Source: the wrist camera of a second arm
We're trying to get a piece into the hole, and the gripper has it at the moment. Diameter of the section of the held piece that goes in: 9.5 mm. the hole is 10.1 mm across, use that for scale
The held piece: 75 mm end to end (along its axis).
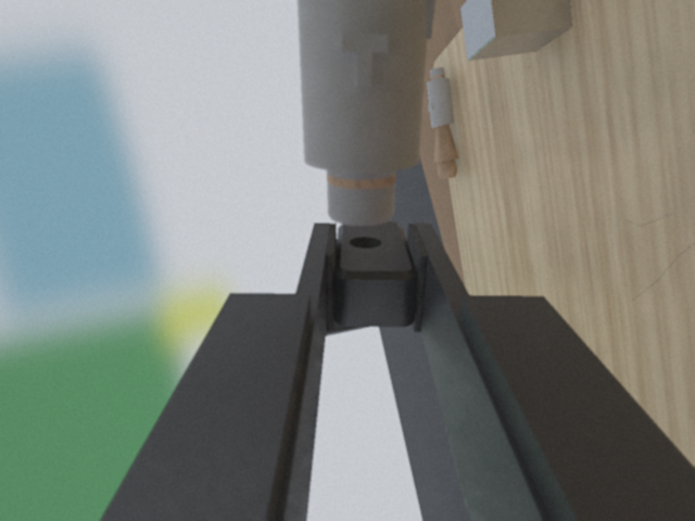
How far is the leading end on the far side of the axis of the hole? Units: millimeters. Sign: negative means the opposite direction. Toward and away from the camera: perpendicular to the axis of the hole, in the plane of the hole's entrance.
-64
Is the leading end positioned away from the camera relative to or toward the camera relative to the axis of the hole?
Toward
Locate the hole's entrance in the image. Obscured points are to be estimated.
(365, 242)
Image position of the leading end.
(360, 215)
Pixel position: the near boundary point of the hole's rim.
(365, 248)
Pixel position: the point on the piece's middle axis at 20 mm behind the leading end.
(362, 61)
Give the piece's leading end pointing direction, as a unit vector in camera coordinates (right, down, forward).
[0.00, 0.91, 0.43]
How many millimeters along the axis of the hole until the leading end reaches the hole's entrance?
28 mm
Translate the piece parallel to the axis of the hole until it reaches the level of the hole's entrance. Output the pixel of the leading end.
(357, 372)
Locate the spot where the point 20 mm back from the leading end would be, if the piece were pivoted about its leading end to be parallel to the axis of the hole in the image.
(363, 61)
